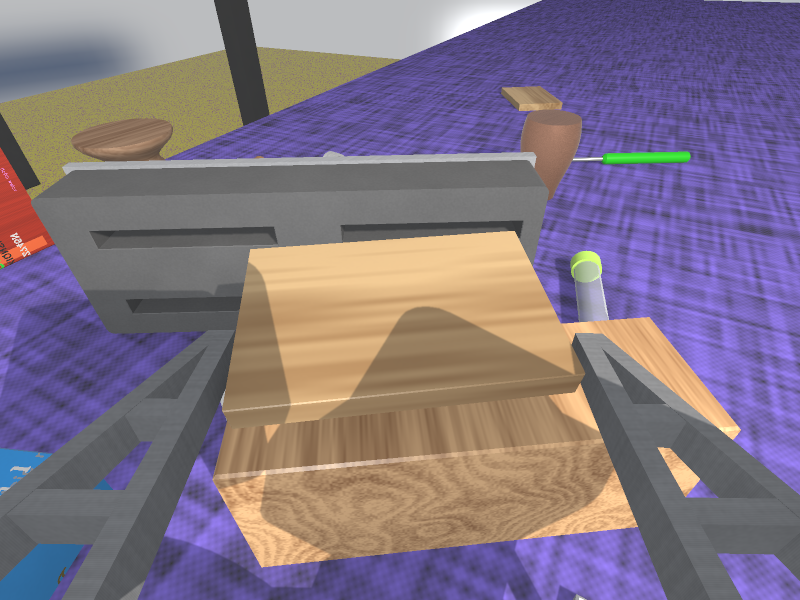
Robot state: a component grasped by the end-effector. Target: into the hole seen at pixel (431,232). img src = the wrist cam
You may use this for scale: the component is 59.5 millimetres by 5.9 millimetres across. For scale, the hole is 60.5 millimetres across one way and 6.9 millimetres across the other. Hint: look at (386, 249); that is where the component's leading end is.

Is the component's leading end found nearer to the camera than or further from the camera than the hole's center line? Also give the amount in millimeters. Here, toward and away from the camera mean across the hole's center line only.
22 mm nearer

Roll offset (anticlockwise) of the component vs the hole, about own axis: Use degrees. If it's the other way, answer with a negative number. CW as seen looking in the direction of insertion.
-1

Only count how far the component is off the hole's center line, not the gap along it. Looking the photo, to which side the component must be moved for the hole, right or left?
Right

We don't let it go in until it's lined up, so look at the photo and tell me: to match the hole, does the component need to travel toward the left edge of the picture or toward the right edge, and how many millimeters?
Toward the right edge, 13 mm

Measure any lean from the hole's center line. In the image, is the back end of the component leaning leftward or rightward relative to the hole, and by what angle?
Rightward, 5°

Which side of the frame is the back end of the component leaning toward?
Right

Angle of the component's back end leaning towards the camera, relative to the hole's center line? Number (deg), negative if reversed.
-8

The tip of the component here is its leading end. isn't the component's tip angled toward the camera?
yes

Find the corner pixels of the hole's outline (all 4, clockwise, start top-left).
(340, 225), (523, 221), (519, 239), (342, 243)

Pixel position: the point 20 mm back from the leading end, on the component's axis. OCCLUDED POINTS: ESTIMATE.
(396, 313)

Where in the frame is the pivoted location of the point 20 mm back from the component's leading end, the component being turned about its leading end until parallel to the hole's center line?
(386, 305)

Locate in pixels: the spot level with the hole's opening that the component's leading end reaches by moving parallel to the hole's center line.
(386, 173)
